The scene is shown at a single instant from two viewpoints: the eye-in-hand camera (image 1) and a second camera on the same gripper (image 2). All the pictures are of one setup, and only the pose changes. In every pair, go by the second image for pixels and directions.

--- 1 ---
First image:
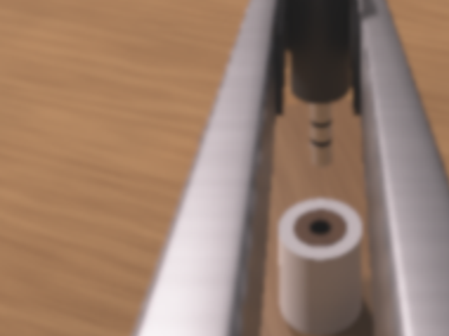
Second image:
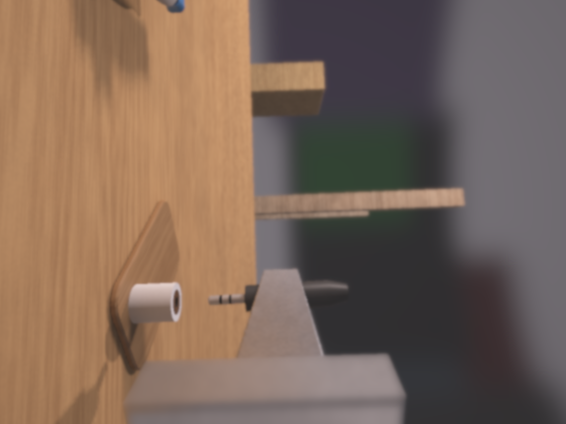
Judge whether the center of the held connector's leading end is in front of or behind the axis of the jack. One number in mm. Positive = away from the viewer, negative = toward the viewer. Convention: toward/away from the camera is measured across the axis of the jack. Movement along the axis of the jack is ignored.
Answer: 1
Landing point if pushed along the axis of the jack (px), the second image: (177, 301)

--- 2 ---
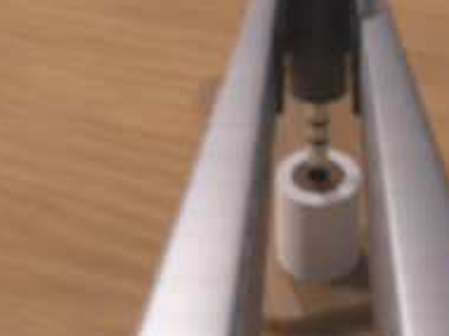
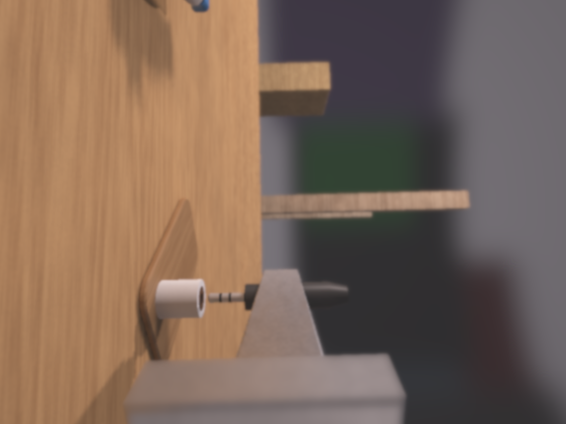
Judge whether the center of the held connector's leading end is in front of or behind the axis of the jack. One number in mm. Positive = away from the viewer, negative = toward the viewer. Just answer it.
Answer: 0
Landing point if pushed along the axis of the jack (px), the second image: (201, 298)

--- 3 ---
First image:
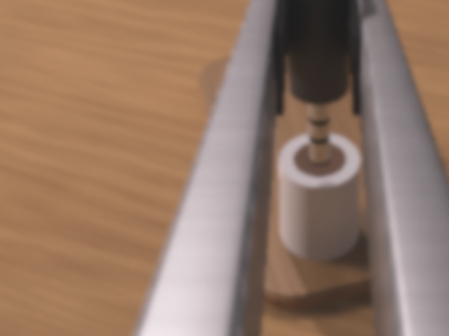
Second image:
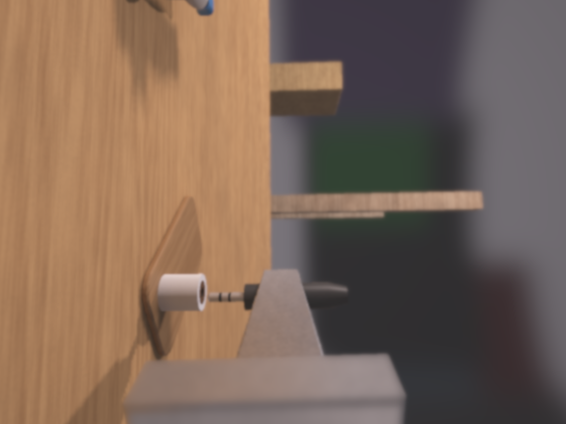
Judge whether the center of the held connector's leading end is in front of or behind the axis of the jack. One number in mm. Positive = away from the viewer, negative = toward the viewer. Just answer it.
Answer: -4
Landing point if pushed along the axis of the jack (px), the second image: (199, 297)

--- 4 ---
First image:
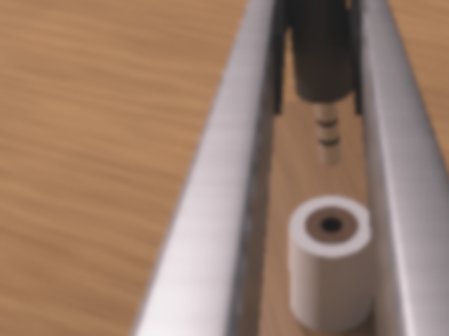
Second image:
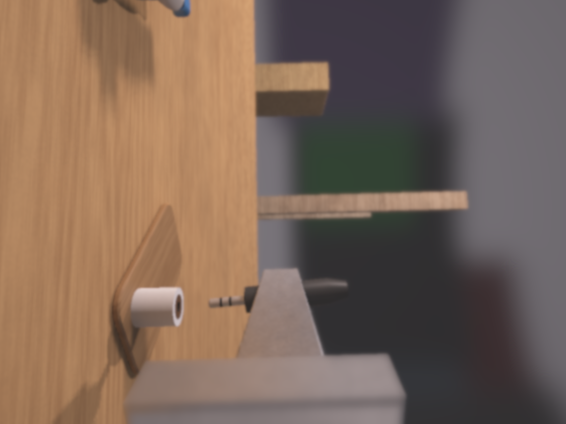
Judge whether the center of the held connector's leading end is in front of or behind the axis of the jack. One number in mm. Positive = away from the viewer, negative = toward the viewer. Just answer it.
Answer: 1
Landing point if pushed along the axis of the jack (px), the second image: (179, 304)
